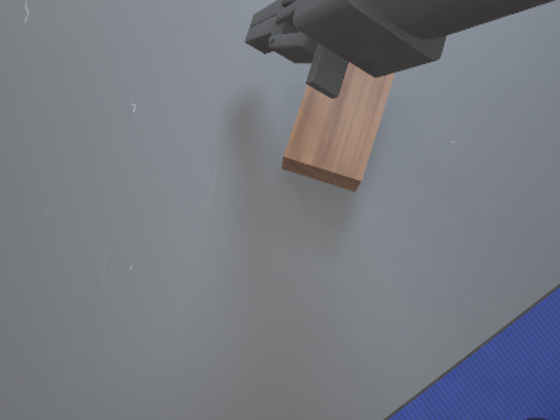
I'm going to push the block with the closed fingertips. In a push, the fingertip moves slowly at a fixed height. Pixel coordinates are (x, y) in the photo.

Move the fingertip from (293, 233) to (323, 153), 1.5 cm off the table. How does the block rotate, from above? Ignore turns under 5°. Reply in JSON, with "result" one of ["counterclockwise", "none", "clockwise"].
{"result": "none"}
